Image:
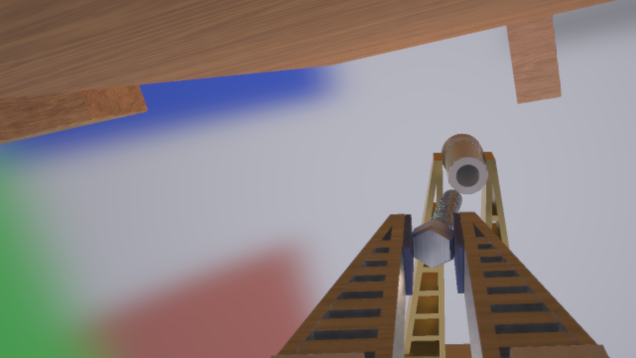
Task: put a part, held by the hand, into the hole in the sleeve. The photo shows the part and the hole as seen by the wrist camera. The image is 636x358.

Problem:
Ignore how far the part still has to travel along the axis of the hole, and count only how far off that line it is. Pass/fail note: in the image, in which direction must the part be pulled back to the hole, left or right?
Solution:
Right
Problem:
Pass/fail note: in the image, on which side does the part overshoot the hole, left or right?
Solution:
Left
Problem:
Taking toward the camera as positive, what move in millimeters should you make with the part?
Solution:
3.2 mm
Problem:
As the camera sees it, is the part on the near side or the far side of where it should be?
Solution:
the far side
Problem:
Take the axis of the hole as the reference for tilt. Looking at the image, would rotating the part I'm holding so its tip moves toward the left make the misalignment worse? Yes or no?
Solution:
No
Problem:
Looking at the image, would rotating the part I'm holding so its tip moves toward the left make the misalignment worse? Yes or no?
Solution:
No
